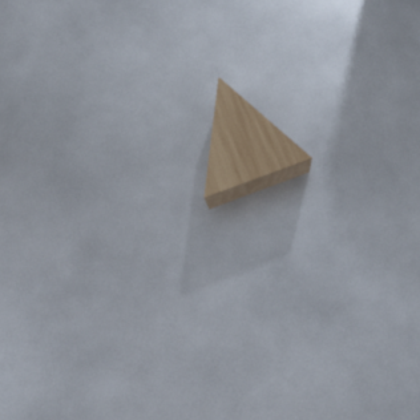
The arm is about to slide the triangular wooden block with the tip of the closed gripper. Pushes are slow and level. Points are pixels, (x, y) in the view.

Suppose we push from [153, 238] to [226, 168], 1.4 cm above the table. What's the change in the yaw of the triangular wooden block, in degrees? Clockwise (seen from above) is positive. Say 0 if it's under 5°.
-28
